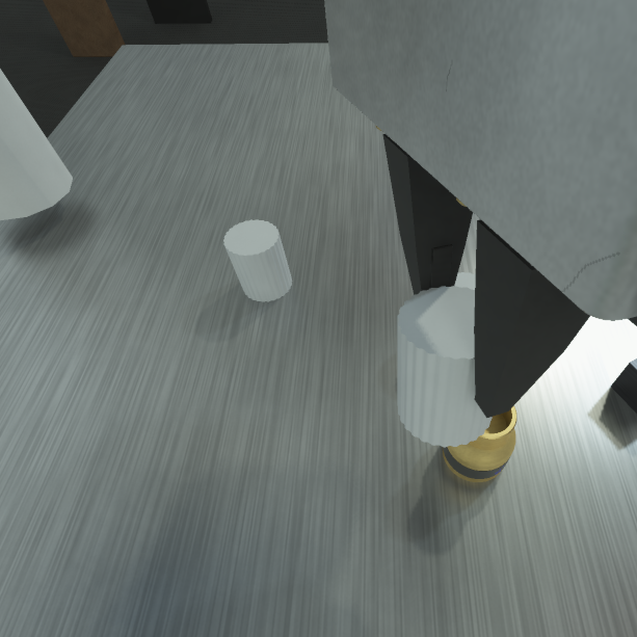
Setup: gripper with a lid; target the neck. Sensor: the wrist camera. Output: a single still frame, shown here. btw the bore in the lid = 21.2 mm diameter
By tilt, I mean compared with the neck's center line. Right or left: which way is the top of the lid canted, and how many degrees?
Left, 4 degrees

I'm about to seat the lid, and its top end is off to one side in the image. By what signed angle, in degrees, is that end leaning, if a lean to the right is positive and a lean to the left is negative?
-4°

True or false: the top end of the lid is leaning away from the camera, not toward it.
True

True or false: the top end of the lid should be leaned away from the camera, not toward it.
False

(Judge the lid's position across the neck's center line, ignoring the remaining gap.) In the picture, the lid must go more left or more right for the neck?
More right

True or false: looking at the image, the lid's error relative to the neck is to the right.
False

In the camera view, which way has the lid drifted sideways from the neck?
To the left

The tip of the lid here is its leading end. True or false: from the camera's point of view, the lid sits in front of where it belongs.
True

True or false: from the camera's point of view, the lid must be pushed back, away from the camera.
True

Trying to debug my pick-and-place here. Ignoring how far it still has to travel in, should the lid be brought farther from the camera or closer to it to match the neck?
Farther
